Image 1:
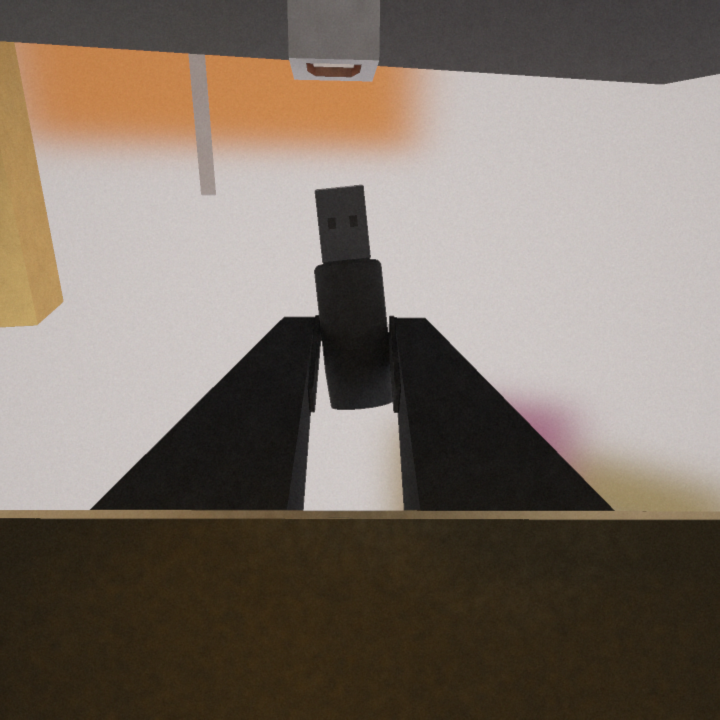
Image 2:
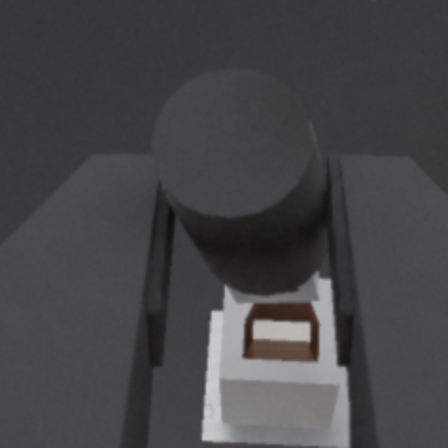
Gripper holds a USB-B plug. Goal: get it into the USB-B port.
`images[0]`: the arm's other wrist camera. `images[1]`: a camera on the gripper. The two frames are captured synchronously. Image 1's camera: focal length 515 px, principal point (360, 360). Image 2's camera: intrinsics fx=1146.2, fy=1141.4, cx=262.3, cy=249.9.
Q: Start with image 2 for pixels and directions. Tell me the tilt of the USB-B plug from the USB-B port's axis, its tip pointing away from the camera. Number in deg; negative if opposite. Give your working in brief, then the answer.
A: Tip at (277, 266)
30 mm back along its center line: (242, 170)
If it were straight, that would be at (287, 97)
The difference has a component of 70.2 px towards the camera
At about 11.67 px/mm, that's 70.2 / 11.67 = 6.0 mm
Its rear end leans asin(6.0 / 30) = 12° that way, so its tip points away from the camera
Answer: 12
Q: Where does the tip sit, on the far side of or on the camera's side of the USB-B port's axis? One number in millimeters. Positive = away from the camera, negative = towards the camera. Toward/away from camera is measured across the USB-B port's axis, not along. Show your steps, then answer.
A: Image 2: tip at (277, 266), USB-B port at (281, 328)
Image 1: tip at (339, 192), USB-B port at (333, 70)
Let g be the gap along the axis, d the offset away from image 2's camera, and s the offset to the right in image 2
s ≈ -0.9 mm
In image 2 it looks 6.0 mm out along the axis: 0.37 g + 0.93 d + 0.01 s = 6.0
In image 1 it looks 17.8 mm out along the axis: 0.97 g + 0.23 d - 0.01 s = 17.8
Solving: g = 18.6 mm, d = -0.9 mm
Answer: -0.9
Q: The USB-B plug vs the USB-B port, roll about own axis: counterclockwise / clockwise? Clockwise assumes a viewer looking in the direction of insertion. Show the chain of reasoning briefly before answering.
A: Across its tip, its midline runs from (236, 267) to (318, 265)
Matched to the USB-B port, that would run from (236, 265) to (318, 267)
So it's rolled about 3° counterclockwise
Answer: Counterclockwise
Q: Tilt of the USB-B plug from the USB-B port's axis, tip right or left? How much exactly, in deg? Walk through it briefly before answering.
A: Tip at (277, 266)
30 mm back along its center line: (242, 170)
If it were straight, that would be at (287, 97)
The difference has a component of 39.6 px left
At about 13.65 px/mm, that's 39.6 / 13.65 = 2.9 mm
Its rear end leans asin(2.9 / 30) = 6° that way, so its tip points right
Answer: 6° right
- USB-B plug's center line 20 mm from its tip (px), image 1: (352, 310)
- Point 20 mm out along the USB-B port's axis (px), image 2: (287, 252)
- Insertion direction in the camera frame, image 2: [-0.01, 0.43, 0.90]
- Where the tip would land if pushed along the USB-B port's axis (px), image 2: (273, 335)
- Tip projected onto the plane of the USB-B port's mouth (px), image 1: (339, 69)
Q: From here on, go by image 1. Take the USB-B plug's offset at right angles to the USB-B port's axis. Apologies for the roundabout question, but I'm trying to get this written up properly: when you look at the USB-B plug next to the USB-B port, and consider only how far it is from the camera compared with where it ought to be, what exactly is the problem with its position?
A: It's too close to the camera
